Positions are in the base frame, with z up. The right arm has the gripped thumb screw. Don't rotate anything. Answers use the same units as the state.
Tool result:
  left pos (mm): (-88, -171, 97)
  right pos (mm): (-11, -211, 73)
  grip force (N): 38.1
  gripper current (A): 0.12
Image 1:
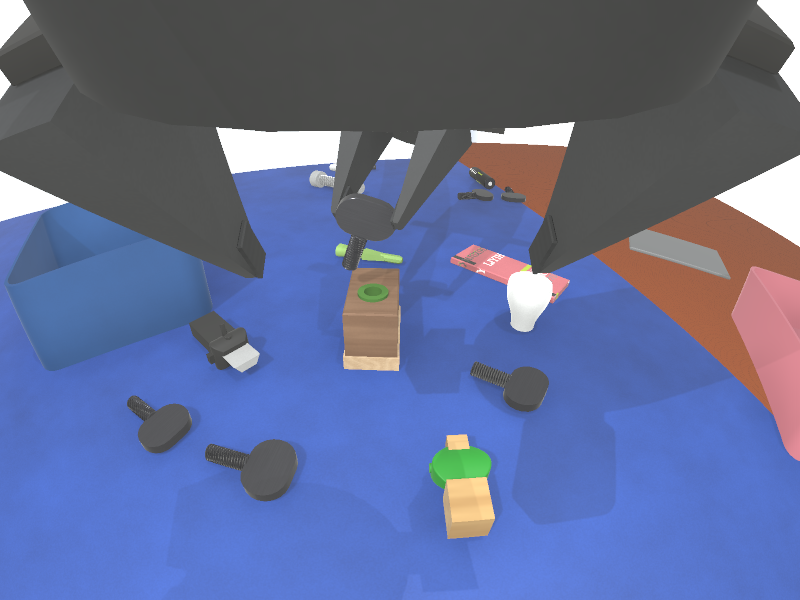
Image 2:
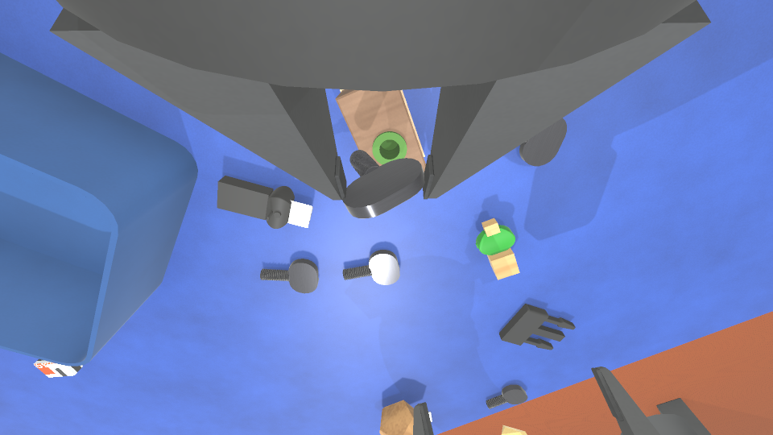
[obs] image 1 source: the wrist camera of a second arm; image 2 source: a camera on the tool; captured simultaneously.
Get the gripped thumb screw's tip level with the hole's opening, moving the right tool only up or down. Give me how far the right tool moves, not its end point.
(0, 0, -12)
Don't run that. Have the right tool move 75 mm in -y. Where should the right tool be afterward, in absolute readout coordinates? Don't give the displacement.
(-11, -286, 73)
